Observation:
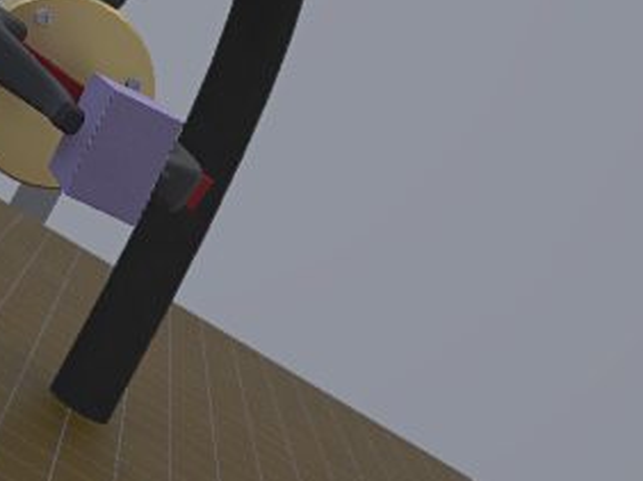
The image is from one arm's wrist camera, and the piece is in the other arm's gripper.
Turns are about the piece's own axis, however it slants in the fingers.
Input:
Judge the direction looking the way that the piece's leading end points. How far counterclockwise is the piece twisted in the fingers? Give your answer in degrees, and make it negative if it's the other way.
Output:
-11
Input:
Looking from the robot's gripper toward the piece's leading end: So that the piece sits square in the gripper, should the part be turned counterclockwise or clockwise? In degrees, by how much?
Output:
11 deg counterclockwise
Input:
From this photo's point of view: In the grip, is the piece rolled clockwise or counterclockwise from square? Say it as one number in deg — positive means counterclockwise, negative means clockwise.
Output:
11
